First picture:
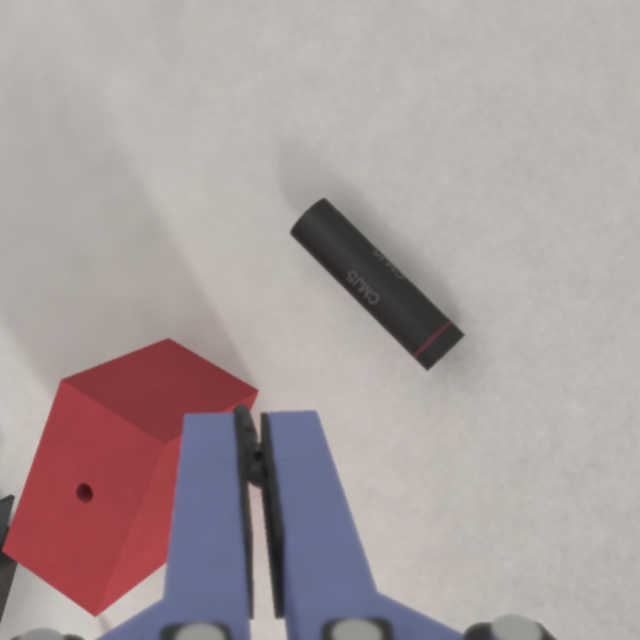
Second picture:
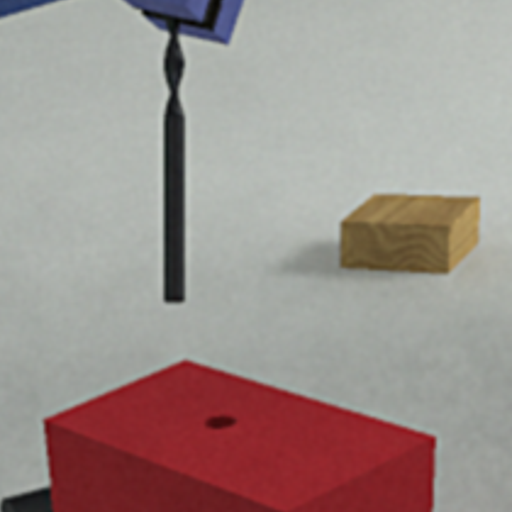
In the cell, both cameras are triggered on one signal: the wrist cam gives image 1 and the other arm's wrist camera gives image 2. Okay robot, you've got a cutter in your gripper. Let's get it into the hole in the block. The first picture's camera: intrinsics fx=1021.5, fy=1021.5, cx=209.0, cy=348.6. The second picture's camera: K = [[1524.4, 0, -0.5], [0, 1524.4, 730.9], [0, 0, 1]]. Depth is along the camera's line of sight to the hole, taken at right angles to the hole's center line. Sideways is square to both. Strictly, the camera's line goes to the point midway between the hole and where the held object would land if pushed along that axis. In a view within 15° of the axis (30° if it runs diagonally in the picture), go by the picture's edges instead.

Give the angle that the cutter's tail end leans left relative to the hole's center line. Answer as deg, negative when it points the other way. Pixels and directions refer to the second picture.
-3
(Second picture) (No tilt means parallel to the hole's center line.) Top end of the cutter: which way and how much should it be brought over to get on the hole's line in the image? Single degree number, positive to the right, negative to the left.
-3°
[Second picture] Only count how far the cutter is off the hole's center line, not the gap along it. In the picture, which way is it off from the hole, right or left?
left
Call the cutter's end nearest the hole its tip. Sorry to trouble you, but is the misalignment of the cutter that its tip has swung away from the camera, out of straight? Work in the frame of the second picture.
No
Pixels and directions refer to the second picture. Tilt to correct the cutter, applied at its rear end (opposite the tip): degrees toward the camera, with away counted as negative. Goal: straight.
28°
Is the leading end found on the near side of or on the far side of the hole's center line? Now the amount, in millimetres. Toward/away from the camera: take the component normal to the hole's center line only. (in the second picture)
42.7 mm to the far side
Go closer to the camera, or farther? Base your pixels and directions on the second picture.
Closer.
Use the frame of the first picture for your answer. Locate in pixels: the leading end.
(241, 412)
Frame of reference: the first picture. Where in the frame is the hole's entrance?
(83, 492)
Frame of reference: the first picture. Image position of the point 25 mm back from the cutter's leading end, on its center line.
(246, 433)
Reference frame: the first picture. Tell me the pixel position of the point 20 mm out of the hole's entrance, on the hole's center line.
(24, 527)
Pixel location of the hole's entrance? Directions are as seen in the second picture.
(219, 421)
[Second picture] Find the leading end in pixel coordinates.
(174, 302)
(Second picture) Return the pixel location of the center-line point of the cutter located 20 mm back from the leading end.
(174, 166)
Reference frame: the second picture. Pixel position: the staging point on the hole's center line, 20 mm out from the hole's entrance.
(212, 268)
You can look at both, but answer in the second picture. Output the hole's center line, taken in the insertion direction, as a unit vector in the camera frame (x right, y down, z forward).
[0.12, 0.82, 0.56]
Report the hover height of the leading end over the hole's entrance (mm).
1.7
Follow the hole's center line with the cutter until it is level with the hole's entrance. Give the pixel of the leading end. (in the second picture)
(175, 313)
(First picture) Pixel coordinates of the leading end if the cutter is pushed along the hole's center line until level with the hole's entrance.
(245, 410)
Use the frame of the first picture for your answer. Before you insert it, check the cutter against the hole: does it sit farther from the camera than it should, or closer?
Closer
